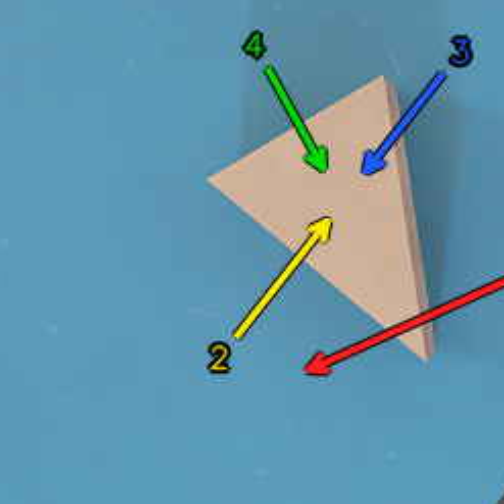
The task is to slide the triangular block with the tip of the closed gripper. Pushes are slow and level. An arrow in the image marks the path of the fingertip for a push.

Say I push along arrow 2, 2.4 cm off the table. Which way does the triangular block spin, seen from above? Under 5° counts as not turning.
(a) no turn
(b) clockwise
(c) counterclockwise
a
